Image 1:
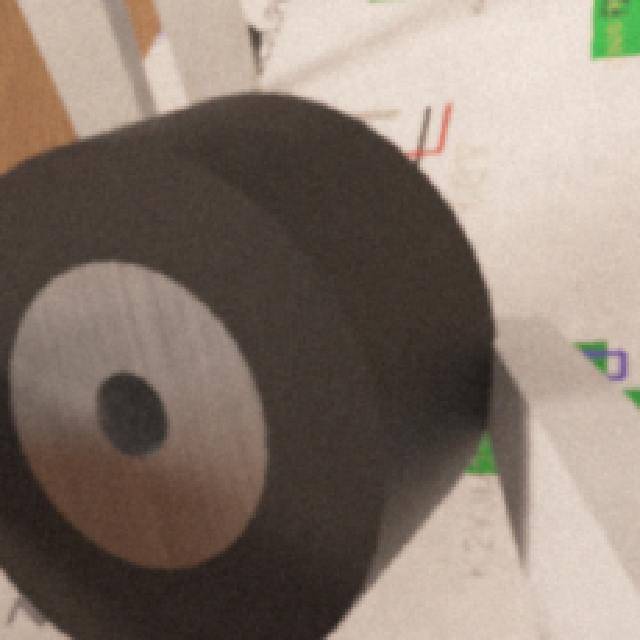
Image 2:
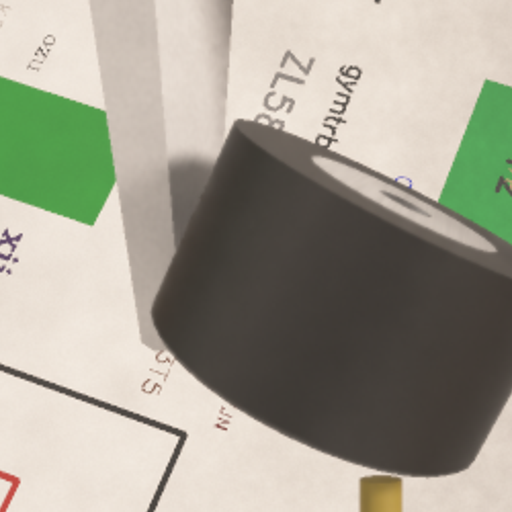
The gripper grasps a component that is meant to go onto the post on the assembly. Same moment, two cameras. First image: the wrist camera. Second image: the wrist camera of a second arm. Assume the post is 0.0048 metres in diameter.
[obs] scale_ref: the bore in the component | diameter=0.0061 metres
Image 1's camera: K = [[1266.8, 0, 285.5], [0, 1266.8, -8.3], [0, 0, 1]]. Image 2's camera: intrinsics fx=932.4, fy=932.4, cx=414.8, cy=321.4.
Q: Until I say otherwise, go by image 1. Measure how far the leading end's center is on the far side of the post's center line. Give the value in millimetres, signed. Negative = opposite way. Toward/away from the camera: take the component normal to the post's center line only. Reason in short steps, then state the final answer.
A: Image 1: leading end at (282,315), post at (214,300)
Image 2: leading end at (316,380), post at (380,479)
Let g be the gap along the axis, d the offset away from image 1's camera, and s the offset to the right in image 1
s ≈ 6.0 mm
In image 1 it looks 0.6 mm out along the axis: 0.39 g + 0.92 d - 0.06 s = 0.6
In image 2 it looks 10.7 mm out along the axis: 0.98 g + 0.17 d + 0.07 s = 10.7
Solving: g = 11.1 mm, d = -3.7 mm
=> -3.7

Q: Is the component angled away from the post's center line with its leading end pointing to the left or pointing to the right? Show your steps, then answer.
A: Leading end at (282,315)
20 mm back along its center line: (144,406)
If it were straight, that would be at (284,436)
The difference has a component of 141.7 px to the left
At about 14.5 px/mm, that's 141.7 / 14.5 = 9.8 mm
Its tail end leans asin(9.8 / 20) = 29° that way, so its leading end points to the right
=> Right

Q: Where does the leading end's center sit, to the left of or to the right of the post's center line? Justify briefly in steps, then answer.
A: Leading end at (282,315), post at (214,300)
Gap along the axis ≈ 11.1 mm
Pushed straight on, it lands at (281,266)
Its miss has a component of 65.2 px to the right
Scale that way ≈ 10.81 px/mm
Offset = 65.2 / 10.81 = 6.0 mm
=> Right

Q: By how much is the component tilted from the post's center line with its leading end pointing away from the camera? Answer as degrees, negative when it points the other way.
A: +1

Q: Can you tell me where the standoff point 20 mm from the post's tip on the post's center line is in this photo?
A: (202,404)

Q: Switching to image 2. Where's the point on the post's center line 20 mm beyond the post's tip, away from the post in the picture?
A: (380,298)

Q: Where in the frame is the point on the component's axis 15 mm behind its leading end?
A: (377,259)

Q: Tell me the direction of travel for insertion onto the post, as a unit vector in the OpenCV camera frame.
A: [0.00, 1.00, 0.02]

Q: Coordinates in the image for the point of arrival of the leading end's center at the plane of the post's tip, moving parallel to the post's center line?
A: (316,481)
